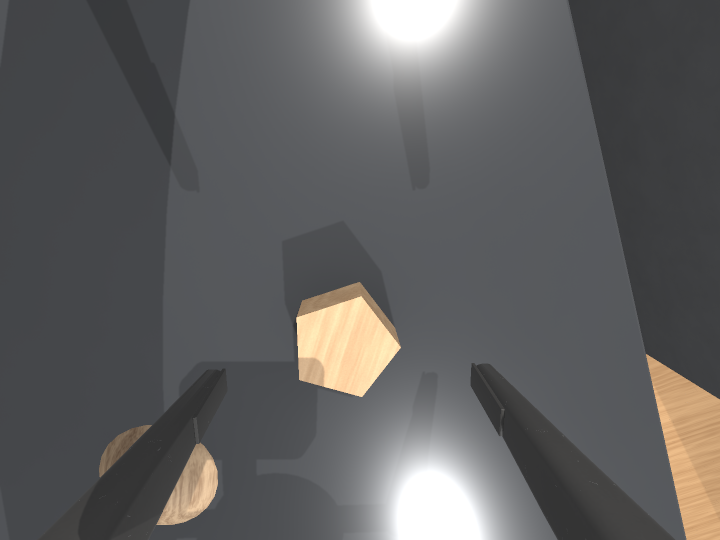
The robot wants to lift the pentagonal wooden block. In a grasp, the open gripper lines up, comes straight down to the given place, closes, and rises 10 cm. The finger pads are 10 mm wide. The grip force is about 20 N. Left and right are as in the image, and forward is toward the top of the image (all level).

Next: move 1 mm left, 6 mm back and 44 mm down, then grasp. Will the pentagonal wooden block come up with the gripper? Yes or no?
Yes

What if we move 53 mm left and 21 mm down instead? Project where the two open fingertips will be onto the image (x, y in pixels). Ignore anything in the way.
(117, 358) and (338, 353)

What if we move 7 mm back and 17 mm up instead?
(215, 420) and (482, 413)

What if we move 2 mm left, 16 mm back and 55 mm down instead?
(253, 356) and (436, 352)
